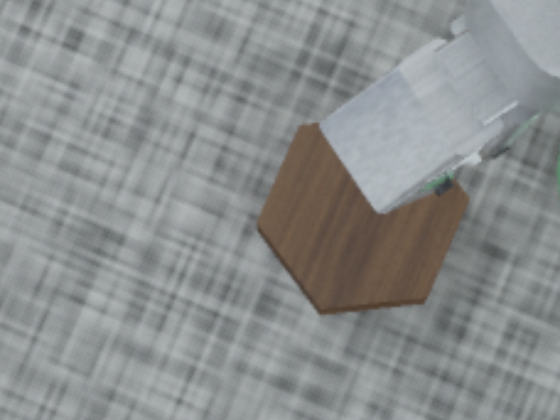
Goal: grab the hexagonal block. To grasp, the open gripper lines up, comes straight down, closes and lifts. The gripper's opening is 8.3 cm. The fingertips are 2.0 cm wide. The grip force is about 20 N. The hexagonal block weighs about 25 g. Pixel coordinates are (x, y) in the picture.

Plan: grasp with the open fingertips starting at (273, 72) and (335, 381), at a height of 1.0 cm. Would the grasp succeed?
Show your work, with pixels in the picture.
Way in: clear.
The fingers overlap it by 1.1 cm from their tips.
Width at the pads: 4.8 cm
Once gripped, the pads press on it head-on.
Weight: about 25 g
Center of mass: (362, 215), 1.5 cm horizontally from the middle of where it's gripped
The pads can hold that.
Answer: Yes
